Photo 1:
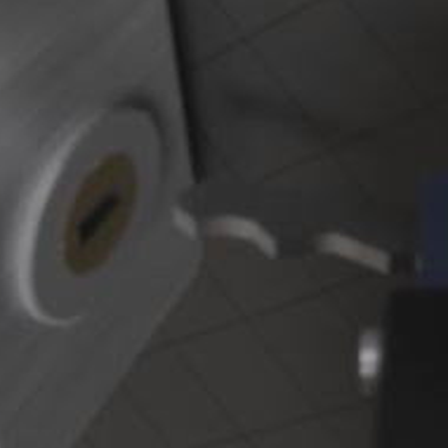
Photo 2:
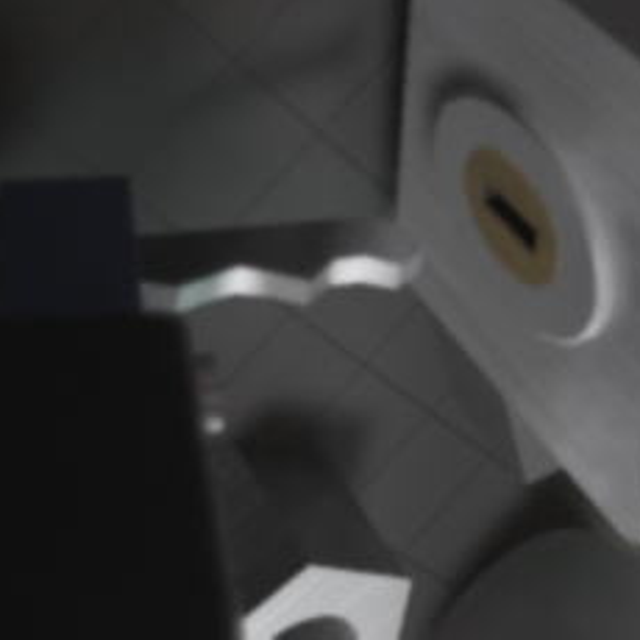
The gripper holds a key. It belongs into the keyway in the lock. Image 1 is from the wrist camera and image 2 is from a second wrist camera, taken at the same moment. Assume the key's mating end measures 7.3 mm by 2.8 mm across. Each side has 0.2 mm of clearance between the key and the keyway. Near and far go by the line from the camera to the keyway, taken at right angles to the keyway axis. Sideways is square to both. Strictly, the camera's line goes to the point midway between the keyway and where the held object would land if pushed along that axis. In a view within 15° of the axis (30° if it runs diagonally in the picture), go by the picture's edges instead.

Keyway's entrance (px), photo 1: (101, 212)
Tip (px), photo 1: (177, 206)
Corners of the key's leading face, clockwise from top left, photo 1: (180, 189), (181, 208), (174, 223), (173, 205)
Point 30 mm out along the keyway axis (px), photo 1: (331, 290)
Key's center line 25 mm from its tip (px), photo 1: (394, 242)
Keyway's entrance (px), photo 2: (509, 215)
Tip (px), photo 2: (416, 252)
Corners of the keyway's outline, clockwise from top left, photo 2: (484, 177), (538, 231), (535, 256), (482, 201)
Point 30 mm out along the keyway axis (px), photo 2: (247, 329)
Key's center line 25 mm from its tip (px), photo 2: (168, 274)
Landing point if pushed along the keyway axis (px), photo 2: (493, 219)
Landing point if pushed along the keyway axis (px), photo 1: (109, 184)
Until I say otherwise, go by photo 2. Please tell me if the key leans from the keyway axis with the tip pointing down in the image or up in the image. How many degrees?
Down, 15°
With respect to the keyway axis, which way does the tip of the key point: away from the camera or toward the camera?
Toward
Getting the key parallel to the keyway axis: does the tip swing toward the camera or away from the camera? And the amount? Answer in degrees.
Away, 4°
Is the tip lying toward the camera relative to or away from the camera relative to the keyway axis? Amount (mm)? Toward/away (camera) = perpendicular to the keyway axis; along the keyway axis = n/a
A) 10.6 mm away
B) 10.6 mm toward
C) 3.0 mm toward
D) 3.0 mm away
D
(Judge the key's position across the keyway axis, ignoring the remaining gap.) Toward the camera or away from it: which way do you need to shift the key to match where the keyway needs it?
Toward
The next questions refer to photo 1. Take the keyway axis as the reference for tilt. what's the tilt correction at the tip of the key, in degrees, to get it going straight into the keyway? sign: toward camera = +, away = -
-13°
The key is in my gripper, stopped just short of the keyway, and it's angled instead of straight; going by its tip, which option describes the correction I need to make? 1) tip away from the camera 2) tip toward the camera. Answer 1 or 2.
1
